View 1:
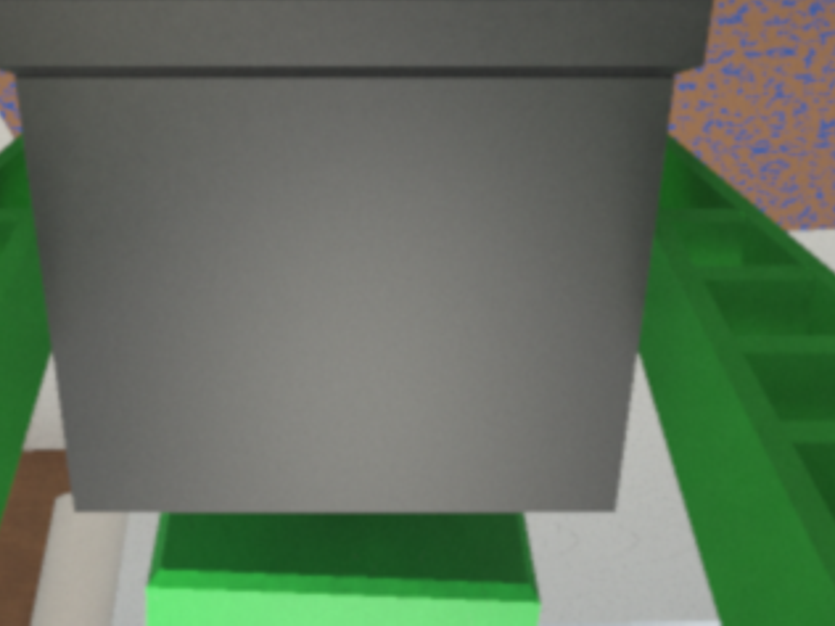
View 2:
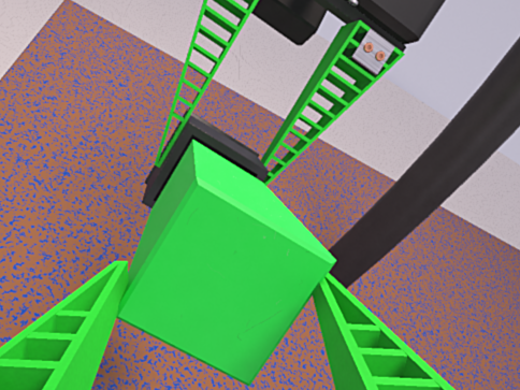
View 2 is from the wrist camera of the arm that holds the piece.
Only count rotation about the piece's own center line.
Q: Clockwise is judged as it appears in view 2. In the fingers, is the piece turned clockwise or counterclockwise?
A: Clockwise

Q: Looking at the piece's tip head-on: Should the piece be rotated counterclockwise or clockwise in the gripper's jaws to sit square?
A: Clockwise

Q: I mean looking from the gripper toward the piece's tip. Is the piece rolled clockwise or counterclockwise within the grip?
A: Clockwise
